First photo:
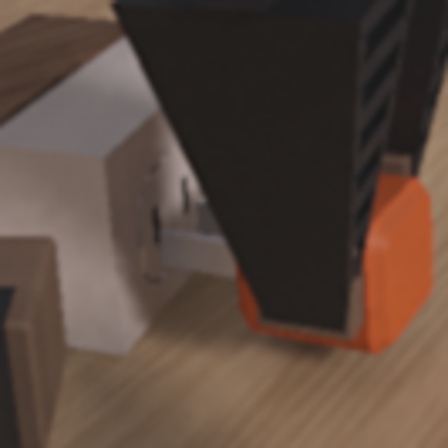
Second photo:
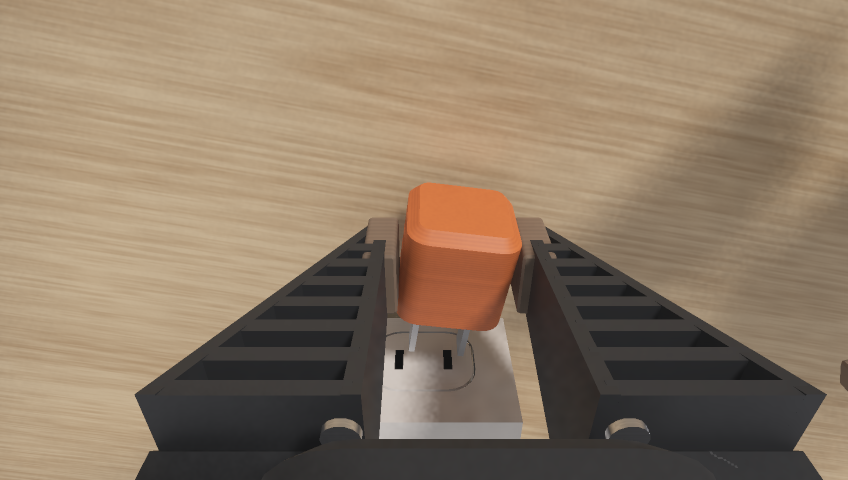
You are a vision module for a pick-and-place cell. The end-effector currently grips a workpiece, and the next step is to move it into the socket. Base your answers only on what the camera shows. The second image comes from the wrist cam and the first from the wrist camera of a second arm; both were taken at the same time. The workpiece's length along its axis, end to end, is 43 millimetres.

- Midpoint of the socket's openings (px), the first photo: [171, 209]
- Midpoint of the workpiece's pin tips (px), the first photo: [180, 230]
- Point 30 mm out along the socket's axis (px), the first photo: [334, 231]
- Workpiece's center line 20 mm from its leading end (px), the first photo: [282, 247]
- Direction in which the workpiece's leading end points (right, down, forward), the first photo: [-0.88, -0.16, 0.44]
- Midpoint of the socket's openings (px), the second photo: [423, 359]
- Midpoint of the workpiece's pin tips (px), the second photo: [435, 345]
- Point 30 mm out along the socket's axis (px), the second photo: [423, 266]
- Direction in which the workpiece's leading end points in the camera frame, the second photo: [-0.13, 0.80, 0.58]
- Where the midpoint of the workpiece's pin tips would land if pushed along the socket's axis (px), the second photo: [435, 353]
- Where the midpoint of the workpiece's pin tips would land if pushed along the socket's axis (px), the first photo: [165, 228]
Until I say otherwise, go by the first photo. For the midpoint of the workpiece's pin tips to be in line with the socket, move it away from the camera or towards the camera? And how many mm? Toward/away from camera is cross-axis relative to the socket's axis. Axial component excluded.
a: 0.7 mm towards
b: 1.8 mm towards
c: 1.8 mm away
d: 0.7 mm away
c
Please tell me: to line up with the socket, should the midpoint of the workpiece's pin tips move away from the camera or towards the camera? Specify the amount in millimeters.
1.8 mm away
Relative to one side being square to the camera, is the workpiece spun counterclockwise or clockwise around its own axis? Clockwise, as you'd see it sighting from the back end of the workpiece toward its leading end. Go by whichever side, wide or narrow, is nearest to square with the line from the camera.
Counterclockwise
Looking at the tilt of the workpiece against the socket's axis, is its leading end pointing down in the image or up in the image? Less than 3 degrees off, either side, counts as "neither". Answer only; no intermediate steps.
neither
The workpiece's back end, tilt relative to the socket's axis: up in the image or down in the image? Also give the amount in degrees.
1 degree down
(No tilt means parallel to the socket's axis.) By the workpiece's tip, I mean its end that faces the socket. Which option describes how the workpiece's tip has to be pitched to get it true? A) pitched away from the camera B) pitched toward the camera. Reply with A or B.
B
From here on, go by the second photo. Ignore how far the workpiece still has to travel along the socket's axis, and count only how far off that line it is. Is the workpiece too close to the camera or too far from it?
Too far
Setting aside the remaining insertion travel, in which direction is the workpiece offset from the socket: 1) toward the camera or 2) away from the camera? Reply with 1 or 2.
2
